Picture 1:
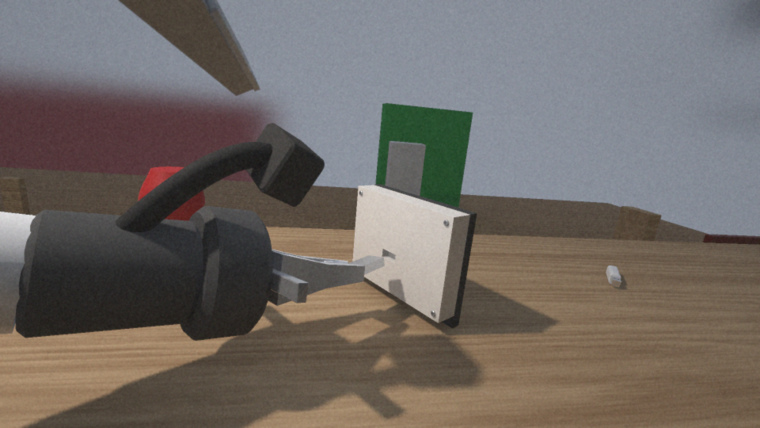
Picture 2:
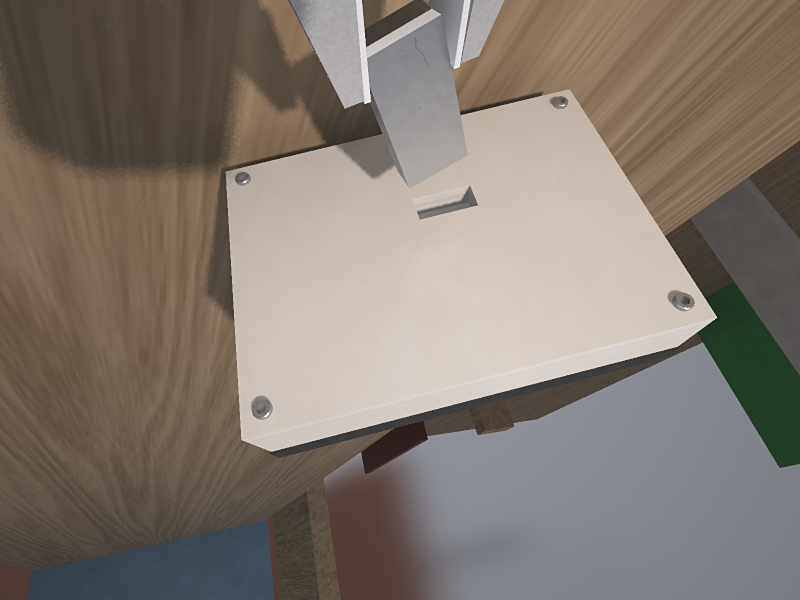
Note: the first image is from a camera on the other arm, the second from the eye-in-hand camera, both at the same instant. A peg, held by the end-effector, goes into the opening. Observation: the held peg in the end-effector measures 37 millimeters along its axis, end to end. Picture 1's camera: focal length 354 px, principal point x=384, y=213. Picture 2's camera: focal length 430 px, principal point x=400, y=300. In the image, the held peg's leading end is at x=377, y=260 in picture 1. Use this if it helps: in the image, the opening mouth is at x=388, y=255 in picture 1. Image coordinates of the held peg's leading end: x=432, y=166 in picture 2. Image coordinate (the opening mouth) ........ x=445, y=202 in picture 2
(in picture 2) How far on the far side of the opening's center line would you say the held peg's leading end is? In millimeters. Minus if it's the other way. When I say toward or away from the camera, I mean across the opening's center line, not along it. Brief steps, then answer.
Picture 2: tip at x=432, y=166, opening at x=445, y=202
Picture 1: tip at x=377, y=260, opening at x=388, y=255
Let g be the gap along the axis, d the offset away from picture 2's camera, and s the offset to the right in picture 2
s ≈ -3.1 mm
In picture 2 it looks 8.8 mm out along the axis: 0.64 g + 0.77 d + 0.02 s = 8.8
In picture 1 it looks 1.2 mm across the axis (down is positive): 0.73 d - 0.69 s = 1.2
Solving: g = 15.4 mm, d = -1.3 mm
Answer: -1.3

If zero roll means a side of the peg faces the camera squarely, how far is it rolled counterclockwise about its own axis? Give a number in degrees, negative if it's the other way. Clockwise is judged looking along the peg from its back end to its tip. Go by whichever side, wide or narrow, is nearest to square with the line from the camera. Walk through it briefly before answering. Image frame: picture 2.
Across its tip, its midline runs from x=408, y=180 to x=457, y=152
Square to the camera, that would run from x=406, y=175 to x=460, y=156
So it's rolled about 15° counterclockwise
Answer: 15

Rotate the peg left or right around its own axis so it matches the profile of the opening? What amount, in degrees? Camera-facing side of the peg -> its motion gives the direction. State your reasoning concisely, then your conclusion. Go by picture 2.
Across its tip, its midline runs from x=408, y=180 to x=457, y=152
Matched to the opening, that would run from x=406, y=176 to x=459, y=155
So it's rolled about 12° right
Answer: 12° left

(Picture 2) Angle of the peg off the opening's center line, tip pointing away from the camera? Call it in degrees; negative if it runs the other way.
1

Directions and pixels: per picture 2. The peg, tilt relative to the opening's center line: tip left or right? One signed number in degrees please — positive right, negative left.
11
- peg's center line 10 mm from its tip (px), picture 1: x=369, y=263
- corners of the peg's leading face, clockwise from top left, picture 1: x=370, y=256, x=383, y=258, x=384, y=263, x=371, y=262
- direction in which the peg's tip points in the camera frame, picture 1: [0.63, -0.17, 0.76]
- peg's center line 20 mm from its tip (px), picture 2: x=413, y=100
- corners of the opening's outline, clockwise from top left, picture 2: x=412, y=198, x=469, y=184, x=478, y=205, x=419, y=219
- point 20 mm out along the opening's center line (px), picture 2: x=445, y=148
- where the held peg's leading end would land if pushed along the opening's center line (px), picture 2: x=434, y=205
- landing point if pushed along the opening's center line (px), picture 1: x=391, y=256
